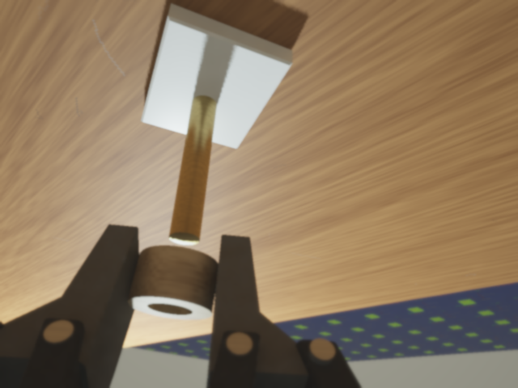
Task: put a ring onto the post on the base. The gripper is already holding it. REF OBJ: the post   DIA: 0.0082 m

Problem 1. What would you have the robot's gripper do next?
Tilt the ring's rear end 3° right, pivoting on its leading end. Move the ring 2.8 mm closer to the camera. Then slide it straight on.
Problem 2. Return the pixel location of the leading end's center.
(180, 260)
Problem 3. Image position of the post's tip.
(184, 238)
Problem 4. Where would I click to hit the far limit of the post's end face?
(183, 244)
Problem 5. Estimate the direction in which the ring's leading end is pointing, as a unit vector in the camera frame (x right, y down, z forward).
[0.10, -0.86, 0.50]
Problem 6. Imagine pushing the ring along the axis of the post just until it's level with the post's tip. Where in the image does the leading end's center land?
(182, 242)
